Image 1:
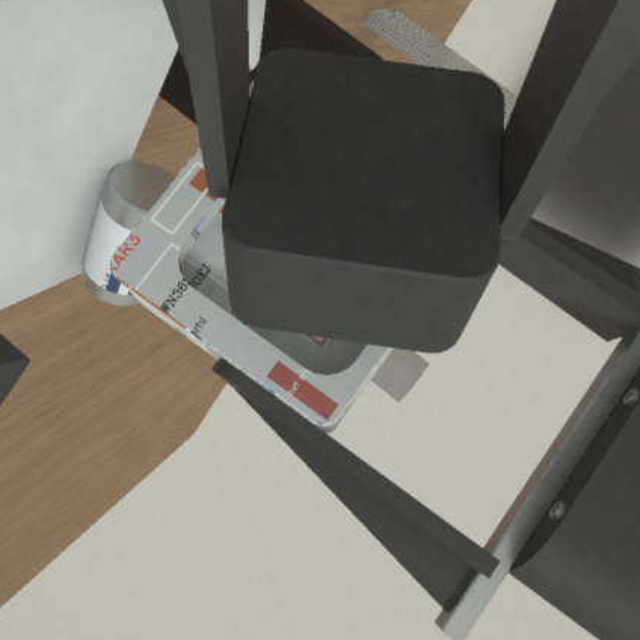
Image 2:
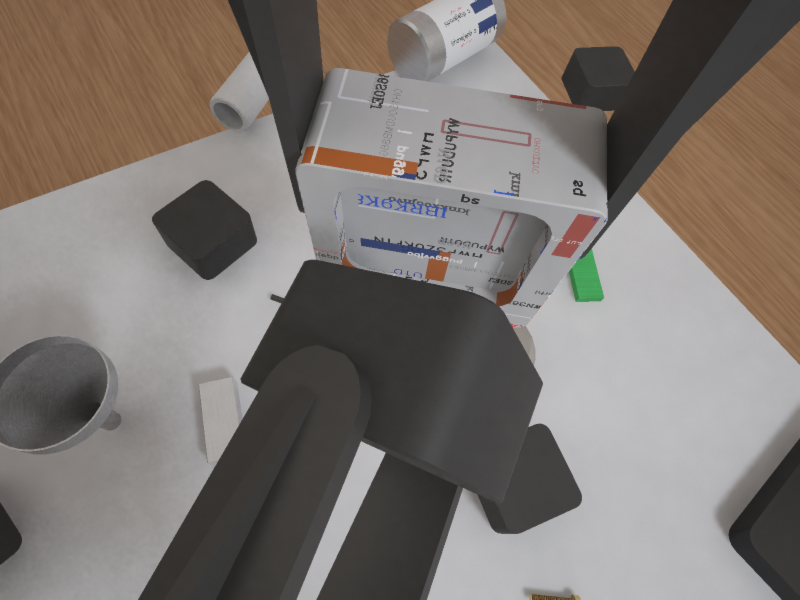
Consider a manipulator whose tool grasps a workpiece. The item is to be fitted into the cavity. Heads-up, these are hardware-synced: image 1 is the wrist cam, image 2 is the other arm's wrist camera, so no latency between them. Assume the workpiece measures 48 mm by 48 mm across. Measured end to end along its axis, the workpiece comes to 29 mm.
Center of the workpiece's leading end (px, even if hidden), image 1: [354, 242]
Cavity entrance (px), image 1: [310, 243]
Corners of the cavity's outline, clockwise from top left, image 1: [288, 109], [457, 220], [334, 389], [164, 266]
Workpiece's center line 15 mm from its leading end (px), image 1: [362, 200]
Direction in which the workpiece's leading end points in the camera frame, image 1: [-0.03, 0.45, 0.89]
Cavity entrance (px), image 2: [433, 257]
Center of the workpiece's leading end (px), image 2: [427, 324]
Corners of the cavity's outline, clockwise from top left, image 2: [330, 181], [563, 219], [505, 311], [344, 283]
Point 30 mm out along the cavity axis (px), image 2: [416, 361]
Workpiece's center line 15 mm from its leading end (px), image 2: [401, 384]
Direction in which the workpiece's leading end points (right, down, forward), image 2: [0.40, -0.87, 0.29]
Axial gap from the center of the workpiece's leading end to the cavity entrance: 25.0 mm
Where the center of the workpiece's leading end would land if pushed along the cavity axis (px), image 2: [441, 233]
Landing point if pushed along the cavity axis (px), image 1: [349, 274]

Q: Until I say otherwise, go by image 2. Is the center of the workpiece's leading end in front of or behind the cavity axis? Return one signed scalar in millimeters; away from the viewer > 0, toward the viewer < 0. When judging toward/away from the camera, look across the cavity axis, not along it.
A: -12.8

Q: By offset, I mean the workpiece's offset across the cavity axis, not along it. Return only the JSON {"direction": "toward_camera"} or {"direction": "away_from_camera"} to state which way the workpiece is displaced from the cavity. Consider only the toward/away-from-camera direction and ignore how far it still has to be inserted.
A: {"direction": "toward_camera"}

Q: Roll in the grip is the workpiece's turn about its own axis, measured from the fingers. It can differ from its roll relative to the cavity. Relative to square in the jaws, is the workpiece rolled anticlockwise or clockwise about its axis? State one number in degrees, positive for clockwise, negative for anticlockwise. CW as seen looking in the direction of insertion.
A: 0

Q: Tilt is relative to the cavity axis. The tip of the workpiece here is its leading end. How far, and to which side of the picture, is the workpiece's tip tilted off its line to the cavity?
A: 14° to the right

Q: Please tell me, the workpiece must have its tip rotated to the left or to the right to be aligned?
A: To the left.

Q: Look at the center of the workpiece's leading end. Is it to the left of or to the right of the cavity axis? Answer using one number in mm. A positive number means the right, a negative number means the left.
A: 1.2

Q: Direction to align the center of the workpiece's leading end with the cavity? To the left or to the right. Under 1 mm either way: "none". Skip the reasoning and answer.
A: Left

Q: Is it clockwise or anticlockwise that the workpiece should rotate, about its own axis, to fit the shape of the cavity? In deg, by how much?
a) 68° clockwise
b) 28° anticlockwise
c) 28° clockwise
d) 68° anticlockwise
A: c

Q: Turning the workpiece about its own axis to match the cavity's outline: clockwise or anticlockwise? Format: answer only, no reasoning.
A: Clockwise

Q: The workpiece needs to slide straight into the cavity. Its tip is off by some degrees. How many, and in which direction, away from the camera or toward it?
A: 5 degrees, toward the camera.

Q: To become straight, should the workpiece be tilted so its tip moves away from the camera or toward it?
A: It should be tilted so its tip moves away from the camera.
